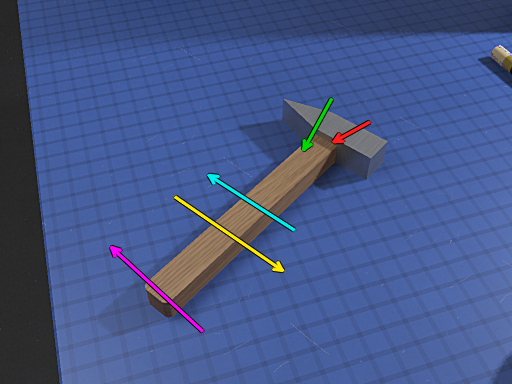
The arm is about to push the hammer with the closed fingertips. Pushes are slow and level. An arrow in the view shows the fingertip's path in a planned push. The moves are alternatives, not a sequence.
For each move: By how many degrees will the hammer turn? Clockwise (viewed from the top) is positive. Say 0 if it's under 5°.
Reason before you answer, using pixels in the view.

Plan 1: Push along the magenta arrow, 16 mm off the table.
Center of mass: (327, 147)
Path: (202, 330) to (111, 247)
Looking along the push, its line passes 190 mm left of the center of mass.
Pushing on the left turns it clockwise.
Answer: 22

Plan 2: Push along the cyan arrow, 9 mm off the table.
Center of mass: (327, 147)
Path: (293, 229) to (209, 175)
Looking along the push, its line passes 85 mm left of the center of mass.
Pushing on the left turns it clockwise.
Answer: 41
